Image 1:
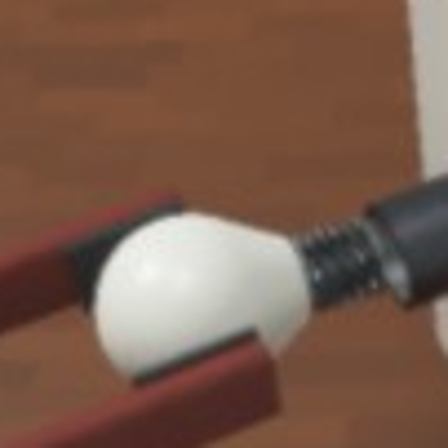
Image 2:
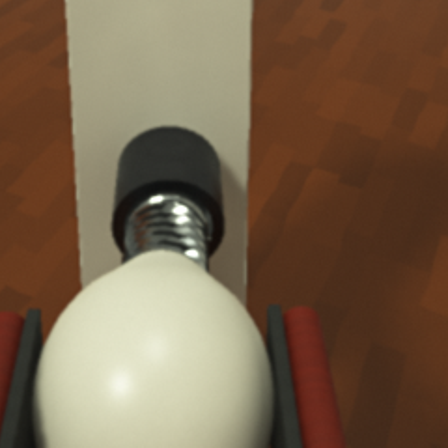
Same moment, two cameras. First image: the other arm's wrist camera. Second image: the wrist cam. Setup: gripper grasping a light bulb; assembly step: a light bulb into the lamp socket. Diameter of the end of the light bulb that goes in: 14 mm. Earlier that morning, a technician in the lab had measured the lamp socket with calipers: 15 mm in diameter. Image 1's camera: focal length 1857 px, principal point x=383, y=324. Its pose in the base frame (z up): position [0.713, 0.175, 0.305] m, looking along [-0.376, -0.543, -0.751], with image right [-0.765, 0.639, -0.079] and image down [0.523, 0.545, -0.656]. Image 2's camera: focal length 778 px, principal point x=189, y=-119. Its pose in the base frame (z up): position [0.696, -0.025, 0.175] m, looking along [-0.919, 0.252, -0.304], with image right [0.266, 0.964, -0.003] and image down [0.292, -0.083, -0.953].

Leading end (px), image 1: x=373, y=255
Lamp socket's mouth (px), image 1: x=389, y=258
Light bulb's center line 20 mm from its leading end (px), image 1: x=260, y=289
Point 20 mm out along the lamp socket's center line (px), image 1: x=280, y=301
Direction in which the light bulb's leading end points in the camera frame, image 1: [0.92, -0.29, 0.25]
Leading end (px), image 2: x=168, y=228
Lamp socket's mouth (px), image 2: x=168, y=227
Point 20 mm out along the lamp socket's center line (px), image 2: x=167, y=326
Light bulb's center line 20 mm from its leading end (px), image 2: x=160, y=321
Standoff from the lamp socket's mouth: 2.8 mm
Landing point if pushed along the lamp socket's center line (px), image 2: x=168, y=216
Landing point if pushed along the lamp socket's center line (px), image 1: x=388, y=249
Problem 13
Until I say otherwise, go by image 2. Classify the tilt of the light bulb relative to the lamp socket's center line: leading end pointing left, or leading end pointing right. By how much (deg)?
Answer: Right, 3°
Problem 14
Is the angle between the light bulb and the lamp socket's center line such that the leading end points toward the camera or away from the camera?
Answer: Away
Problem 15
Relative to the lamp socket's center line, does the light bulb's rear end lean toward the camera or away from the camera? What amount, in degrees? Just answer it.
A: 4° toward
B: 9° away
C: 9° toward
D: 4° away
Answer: A
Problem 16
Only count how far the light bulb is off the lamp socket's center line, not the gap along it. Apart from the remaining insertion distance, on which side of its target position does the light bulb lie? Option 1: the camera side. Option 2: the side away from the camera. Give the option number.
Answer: 1
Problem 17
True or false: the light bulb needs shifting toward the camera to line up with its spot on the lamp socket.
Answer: False
